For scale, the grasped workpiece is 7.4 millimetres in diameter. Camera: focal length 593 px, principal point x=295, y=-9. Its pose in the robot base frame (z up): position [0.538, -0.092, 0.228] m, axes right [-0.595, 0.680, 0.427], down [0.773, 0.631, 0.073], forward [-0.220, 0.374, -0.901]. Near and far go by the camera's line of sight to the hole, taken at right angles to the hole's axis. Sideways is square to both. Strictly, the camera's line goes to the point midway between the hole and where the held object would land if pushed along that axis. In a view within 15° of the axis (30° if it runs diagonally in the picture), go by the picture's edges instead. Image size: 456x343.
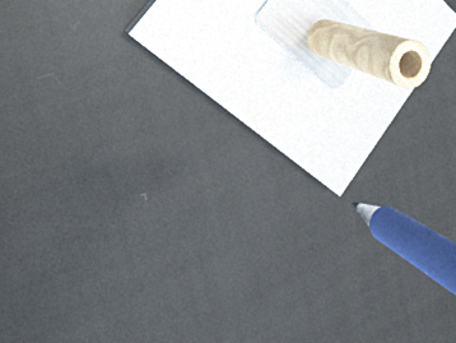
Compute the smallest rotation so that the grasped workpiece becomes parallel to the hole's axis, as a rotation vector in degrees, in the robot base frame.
[-12, 2, 0]

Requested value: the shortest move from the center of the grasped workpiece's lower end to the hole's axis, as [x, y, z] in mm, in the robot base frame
[-41.9, 5.8, 0.0]

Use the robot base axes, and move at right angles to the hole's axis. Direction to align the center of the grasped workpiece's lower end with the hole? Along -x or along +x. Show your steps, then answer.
Move down in the image ≈ -39.8 mm, along [0.98, 0.21, 0.00]
Move farther from the camera ≈ 14.4 mm, along [-0.21, 0.98, 0.00]
x: -39.8 × 0.98 + 14.4 × -0.21 = -42.0 mm
Final answer: -x

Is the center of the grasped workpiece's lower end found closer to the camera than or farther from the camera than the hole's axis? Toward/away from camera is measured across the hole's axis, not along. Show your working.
Leading end at x=353, y=203, hole at x=411, y=64
Gap along the axis ≈ 20.8 mm
Pushed straight in, it lands at x=314, y=173
Its miss has a component of 41.8 px closer to the camera
Scale that way ≈ 2.9 px/mm
Offset = 41.8 / 2.9 = 14.4 mm
Final answer: Closer

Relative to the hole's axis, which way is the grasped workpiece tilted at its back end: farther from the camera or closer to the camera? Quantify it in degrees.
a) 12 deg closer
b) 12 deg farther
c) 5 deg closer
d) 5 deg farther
a

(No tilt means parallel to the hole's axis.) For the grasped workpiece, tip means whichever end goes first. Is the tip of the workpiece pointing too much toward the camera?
No

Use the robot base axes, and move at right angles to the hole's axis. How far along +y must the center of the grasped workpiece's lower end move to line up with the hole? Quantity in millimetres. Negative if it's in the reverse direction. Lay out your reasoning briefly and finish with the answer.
Move down in the image ≈ -39.8 mm, along [0.98, 0.21, 0.00]
Move farther from the camera ≈ 14.4 mm, along [-0.21, 0.98, 0.00]
y: -39.8 × 0.21 + 14.4 × 0.98 = 5.8 mm
Final answer: 5.8

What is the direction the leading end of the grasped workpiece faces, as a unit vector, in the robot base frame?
[0.04, 0.21, -0.98]

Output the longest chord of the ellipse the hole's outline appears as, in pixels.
29

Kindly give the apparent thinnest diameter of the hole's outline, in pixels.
23

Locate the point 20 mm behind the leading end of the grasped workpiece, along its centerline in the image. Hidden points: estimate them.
x=390, y=226

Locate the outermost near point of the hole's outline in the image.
x=401, y=58

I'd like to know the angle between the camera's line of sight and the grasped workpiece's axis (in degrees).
26

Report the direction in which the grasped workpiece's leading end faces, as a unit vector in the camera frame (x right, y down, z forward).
[-0.30, 0.09, 0.95]

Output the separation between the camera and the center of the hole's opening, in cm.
18.0 cm

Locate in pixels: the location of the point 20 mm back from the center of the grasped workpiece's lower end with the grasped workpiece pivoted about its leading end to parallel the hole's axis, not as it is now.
x=401, y=240
